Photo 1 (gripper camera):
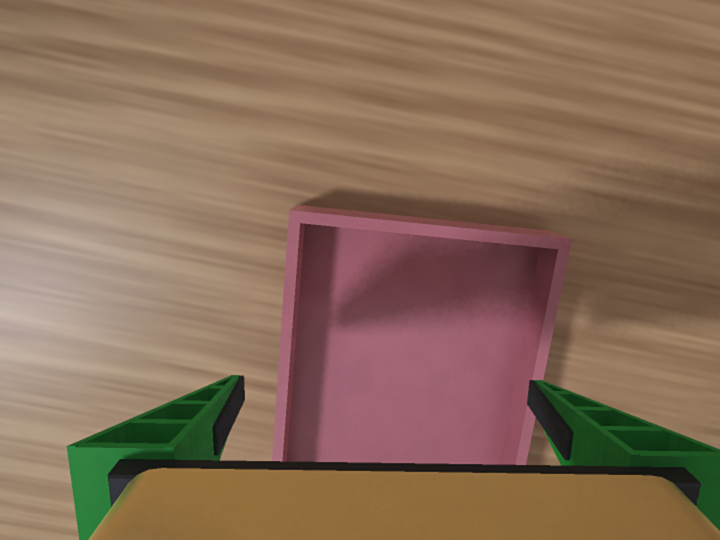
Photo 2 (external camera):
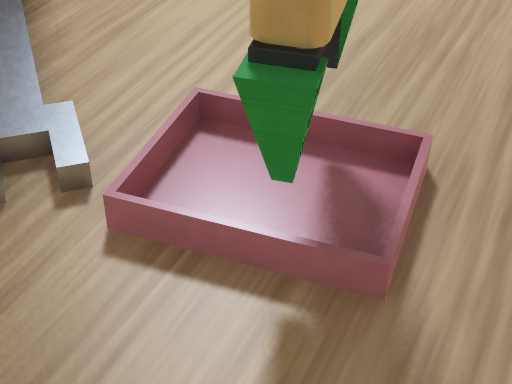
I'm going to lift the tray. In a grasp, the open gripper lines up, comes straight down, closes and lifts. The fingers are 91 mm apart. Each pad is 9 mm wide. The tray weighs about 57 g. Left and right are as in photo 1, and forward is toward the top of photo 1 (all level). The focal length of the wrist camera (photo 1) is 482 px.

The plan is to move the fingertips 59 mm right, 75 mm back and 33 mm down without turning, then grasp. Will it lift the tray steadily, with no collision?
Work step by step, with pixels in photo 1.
Open fingertips: (411, 515) and (626, 518)
Their height above the table: 7 mm
Way in: a finger hits the tray at (413, 533).
Answer: No
